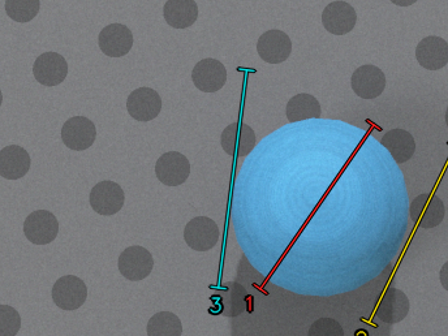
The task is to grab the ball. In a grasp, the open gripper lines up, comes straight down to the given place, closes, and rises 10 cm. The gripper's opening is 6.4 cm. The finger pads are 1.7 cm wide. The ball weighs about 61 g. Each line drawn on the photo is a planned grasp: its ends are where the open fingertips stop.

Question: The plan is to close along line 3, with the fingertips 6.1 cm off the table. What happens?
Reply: The fingers miss it, and close on air.
